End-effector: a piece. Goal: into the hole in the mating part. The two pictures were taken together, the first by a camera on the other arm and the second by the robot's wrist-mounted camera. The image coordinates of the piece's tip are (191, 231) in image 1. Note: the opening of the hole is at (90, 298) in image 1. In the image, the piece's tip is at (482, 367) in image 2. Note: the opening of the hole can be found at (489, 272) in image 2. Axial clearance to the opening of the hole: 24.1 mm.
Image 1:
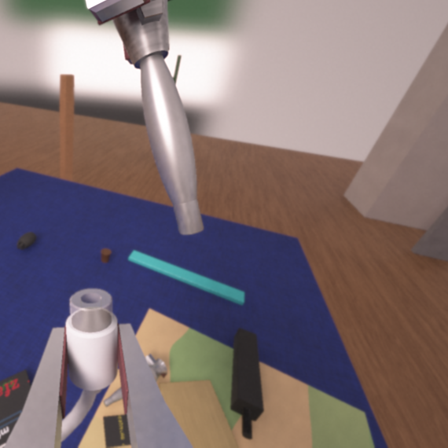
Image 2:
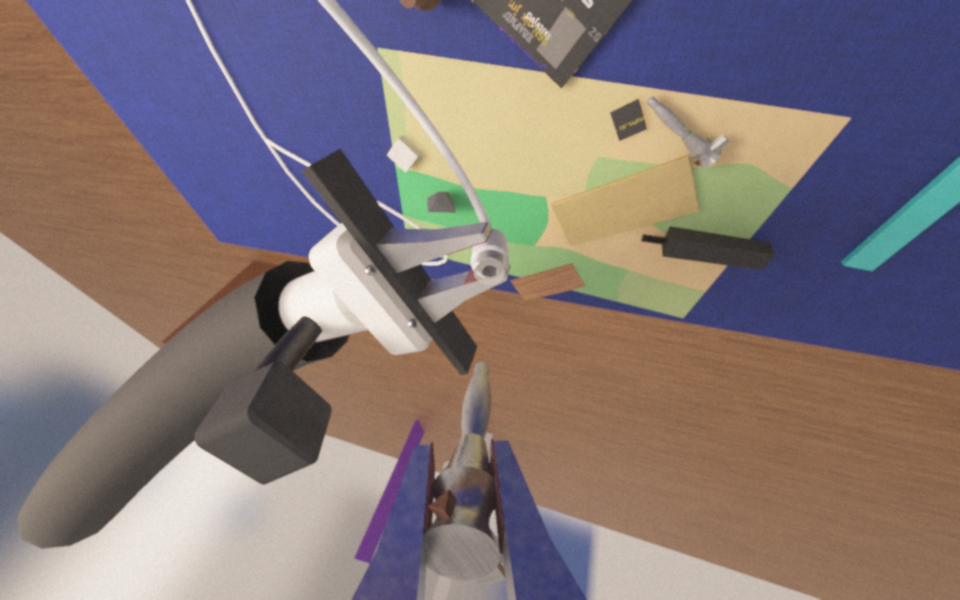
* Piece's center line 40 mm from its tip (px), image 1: (150, 56)
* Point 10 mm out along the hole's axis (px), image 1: (89, 267)
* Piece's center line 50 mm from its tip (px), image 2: (468, 478)
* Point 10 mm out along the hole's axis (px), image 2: (489, 285)
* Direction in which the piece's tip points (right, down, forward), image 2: [0.07, -0.35, 0.93]
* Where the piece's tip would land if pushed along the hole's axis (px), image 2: (483, 327)
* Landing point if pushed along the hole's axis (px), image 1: (187, 323)
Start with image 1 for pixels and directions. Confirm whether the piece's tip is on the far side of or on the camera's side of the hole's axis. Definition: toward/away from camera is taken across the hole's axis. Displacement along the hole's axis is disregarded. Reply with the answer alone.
Camera's side
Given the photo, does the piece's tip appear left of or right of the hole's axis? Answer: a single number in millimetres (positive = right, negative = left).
26.5
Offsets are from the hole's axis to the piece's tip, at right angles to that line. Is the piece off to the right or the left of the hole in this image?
The right
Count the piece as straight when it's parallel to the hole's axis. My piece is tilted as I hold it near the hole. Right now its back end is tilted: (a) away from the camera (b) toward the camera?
a
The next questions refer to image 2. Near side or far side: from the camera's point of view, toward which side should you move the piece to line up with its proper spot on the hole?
Near side
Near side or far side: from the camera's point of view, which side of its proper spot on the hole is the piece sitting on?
Far side
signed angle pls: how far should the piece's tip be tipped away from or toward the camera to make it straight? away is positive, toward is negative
-14°
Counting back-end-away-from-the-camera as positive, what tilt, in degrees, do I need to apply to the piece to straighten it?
14 degrees
